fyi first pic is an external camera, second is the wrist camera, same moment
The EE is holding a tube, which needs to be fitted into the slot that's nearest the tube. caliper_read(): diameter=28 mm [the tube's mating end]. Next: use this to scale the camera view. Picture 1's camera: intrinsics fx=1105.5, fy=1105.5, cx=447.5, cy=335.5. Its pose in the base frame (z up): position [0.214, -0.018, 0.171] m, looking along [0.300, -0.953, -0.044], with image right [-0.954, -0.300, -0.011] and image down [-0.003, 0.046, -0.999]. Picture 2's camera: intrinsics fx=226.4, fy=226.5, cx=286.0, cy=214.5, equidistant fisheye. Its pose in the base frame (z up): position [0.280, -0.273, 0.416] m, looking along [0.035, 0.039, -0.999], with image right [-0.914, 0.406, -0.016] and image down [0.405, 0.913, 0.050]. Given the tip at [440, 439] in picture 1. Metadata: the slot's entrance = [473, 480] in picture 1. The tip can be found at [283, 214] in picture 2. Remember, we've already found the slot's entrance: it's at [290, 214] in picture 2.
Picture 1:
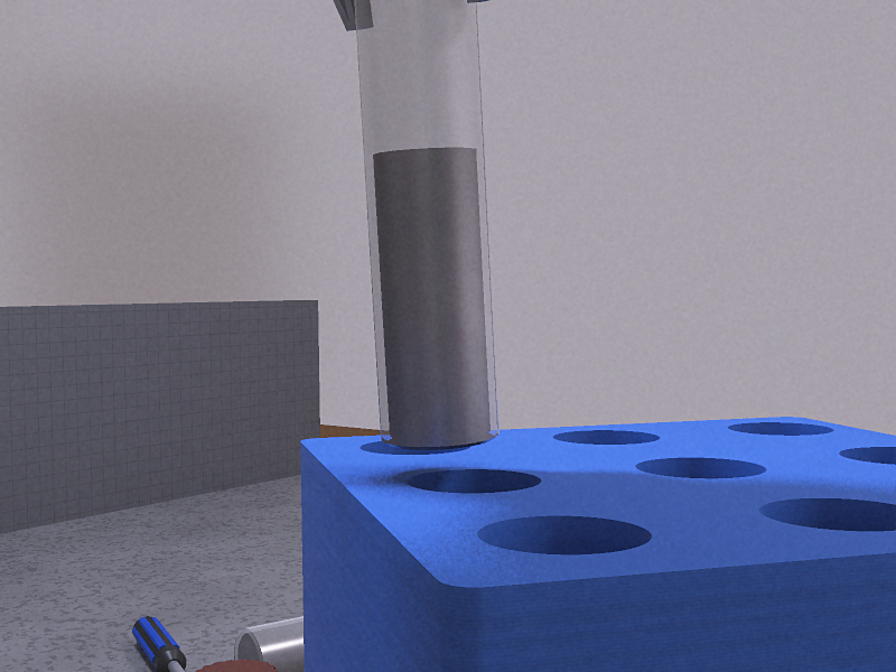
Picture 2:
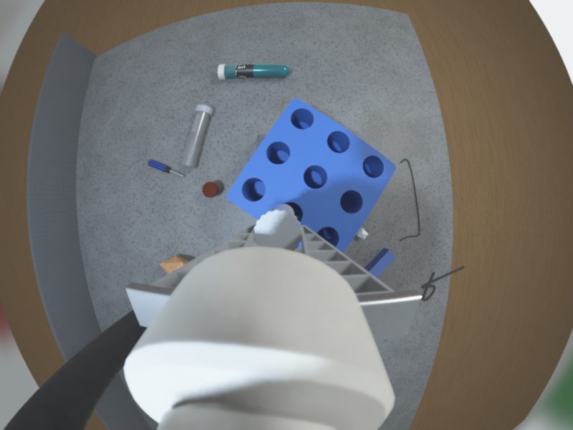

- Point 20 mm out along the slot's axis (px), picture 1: [472, 394]
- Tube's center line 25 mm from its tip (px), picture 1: [434, 333]
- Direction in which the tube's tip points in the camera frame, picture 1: [0.05, 0.99, 0.09]
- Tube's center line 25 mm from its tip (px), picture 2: [282, 217]
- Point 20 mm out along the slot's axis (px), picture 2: [290, 215]
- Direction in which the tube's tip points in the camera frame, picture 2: [0.02, -0.11, 0.99]
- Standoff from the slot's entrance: 8.8 mm
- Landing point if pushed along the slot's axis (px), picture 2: [283, 214]
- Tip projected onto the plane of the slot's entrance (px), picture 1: [441, 476]

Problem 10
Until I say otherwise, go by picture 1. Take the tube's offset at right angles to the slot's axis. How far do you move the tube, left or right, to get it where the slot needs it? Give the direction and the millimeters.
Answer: 7.6 mm right

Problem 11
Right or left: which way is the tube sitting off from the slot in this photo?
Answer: left

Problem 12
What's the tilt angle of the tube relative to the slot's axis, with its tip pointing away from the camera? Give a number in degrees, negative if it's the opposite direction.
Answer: 2.8

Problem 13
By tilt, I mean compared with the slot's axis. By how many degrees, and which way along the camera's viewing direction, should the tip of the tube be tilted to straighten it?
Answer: 2.8° toward the camera

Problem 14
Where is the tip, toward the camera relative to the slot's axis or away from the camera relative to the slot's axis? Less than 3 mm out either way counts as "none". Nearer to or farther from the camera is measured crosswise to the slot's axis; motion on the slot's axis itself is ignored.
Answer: Away

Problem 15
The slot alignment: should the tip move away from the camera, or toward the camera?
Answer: Toward

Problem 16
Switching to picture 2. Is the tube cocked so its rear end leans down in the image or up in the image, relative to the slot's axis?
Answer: Down

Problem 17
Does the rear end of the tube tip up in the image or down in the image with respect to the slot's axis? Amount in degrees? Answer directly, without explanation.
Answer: Down, 3.7 deg
